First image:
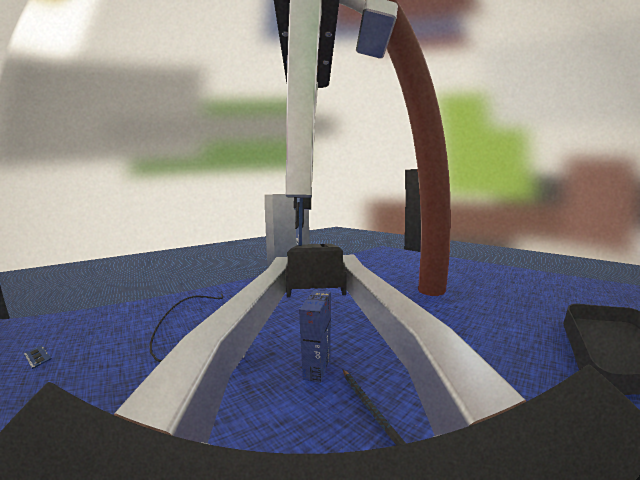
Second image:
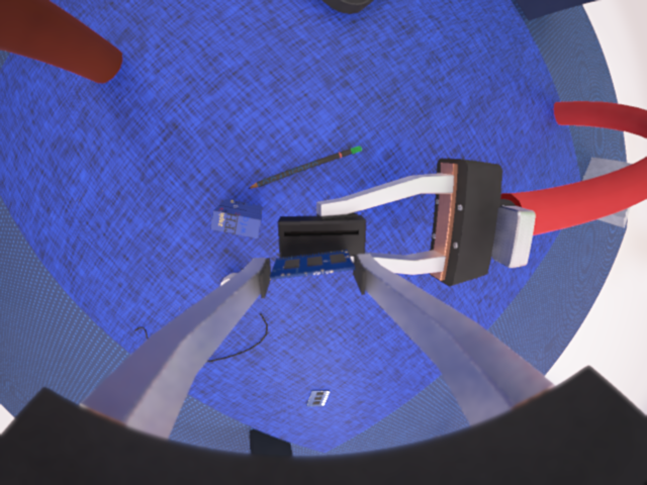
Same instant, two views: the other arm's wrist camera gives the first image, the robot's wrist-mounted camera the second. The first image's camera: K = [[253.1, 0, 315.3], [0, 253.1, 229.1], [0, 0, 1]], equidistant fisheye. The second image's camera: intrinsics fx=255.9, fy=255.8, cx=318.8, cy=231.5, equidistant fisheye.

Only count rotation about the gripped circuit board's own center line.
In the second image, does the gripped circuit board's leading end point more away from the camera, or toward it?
Away
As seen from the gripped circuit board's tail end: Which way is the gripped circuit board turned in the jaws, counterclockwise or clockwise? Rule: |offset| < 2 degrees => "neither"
Counterclockwise
